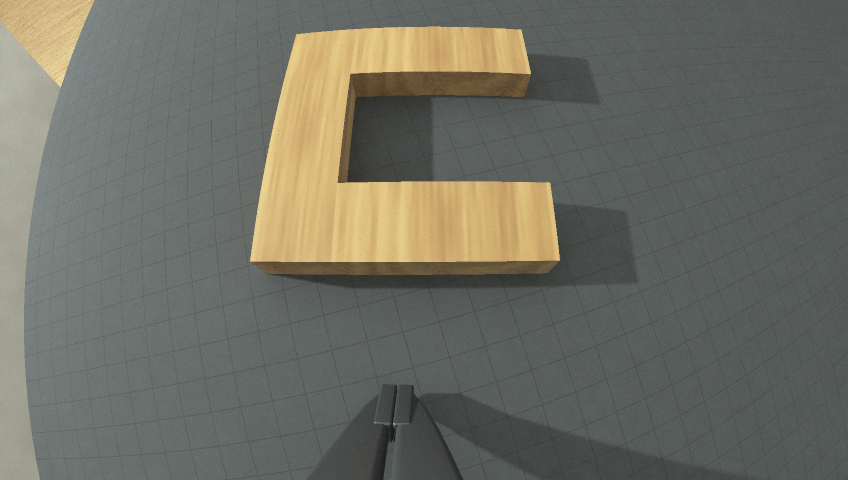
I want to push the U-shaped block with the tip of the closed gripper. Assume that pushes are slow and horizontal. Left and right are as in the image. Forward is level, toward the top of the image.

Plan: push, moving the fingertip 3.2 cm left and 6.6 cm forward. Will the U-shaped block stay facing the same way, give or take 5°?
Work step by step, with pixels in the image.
The push goes from [397, 393] to [317, 212].
In the image, it goes mostly up.
The center of mass is at [386, 133]. Projected to the push's height, it's at [387, 137].
The push's line passes left of the center of mass.
Pushing up, left of the center of mass, turns it clockwise.
Answer: No
